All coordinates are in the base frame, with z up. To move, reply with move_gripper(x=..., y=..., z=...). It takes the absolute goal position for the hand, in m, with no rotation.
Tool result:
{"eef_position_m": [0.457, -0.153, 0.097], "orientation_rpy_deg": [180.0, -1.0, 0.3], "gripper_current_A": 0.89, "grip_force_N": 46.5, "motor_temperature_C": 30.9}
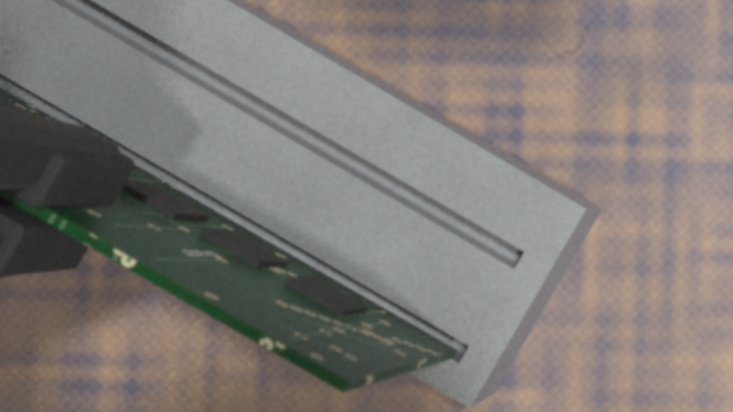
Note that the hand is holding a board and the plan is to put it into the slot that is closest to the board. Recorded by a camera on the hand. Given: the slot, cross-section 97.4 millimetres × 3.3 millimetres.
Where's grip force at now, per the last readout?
46.5 N
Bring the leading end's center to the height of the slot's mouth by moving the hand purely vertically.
move_gripper(x=0.457, y=-0.153, z=0.095)
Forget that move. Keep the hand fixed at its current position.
move_gripper(x=0.457, y=-0.153, z=0.097)
